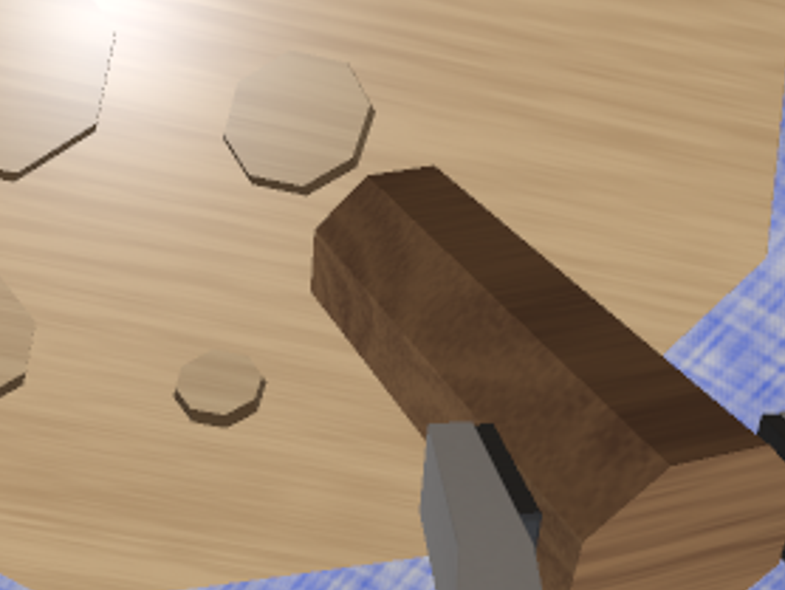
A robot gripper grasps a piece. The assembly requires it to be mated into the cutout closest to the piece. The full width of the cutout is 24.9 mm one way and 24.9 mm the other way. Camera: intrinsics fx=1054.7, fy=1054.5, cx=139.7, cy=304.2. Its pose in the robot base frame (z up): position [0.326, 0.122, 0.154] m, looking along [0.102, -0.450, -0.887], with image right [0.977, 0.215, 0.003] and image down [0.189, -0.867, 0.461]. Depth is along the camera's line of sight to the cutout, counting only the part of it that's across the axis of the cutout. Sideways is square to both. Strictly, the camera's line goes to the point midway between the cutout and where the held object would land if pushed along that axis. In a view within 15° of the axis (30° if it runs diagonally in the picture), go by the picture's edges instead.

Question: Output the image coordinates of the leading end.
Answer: (392,247)

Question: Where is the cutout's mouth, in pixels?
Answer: (298,125)

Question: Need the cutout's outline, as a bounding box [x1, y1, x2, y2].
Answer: [225, 52, 372, 194]

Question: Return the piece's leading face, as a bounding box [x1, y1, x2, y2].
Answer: [311, 166, 472, 322]

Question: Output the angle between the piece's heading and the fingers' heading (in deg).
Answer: 15

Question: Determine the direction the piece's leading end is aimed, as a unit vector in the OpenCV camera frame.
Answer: [-0.26, -0.51, 0.82]

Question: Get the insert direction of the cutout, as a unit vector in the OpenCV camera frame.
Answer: [0.00, -0.46, 0.89]

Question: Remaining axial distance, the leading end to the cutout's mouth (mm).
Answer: 40.8 mm

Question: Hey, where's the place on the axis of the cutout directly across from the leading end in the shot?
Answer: (338,215)

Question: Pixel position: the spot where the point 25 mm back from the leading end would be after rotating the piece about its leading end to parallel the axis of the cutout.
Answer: (436,332)

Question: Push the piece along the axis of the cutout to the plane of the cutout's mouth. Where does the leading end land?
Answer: (342,152)

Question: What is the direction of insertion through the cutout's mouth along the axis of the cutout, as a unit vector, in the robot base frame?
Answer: [0.00, 0.00, -1.00]

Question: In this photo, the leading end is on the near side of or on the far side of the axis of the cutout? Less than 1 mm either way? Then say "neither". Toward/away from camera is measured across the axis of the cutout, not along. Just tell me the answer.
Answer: far side

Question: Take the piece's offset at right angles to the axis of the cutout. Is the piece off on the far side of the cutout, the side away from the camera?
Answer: Yes

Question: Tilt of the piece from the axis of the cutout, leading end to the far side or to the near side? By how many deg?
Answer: 11° to the near side

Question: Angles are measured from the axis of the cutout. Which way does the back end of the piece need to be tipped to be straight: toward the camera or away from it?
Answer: The back end needs to be tipped toward the camera.

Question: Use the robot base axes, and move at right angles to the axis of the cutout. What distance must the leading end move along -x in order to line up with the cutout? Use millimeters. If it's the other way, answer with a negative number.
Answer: 9.1

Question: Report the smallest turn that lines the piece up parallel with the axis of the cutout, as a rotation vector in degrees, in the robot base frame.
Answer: [-1, -15, 0]

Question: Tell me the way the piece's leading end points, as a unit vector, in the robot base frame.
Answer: [-0.26, 0.02, -0.96]
